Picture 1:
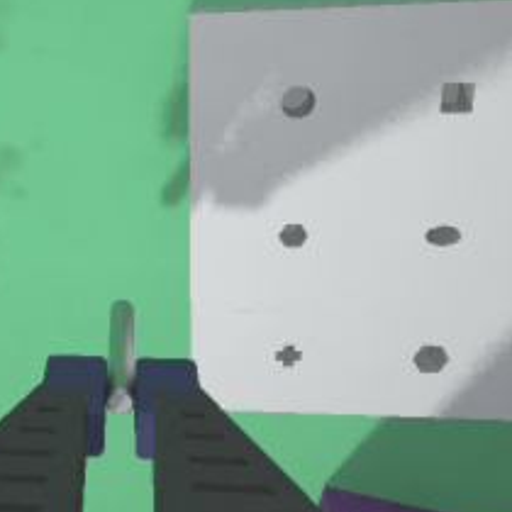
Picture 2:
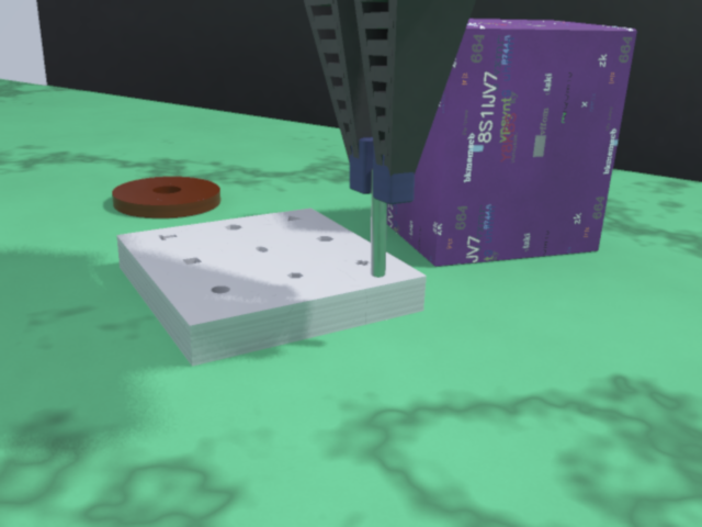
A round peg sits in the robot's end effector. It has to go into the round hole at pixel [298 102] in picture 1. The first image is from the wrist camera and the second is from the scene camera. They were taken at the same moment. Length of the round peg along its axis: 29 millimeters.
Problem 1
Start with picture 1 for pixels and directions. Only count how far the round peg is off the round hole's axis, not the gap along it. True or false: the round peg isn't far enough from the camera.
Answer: False

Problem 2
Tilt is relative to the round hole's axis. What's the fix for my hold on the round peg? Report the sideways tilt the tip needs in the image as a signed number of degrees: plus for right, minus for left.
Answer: 4°

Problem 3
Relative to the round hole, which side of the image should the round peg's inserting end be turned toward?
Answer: Right

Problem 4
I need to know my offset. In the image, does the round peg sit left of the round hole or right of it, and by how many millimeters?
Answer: Left of it, 31.1 mm

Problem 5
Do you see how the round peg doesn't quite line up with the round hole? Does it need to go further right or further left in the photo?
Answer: It needs to go further right.

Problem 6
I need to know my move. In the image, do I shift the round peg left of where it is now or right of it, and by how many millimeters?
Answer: Right of it, 31.1 mm
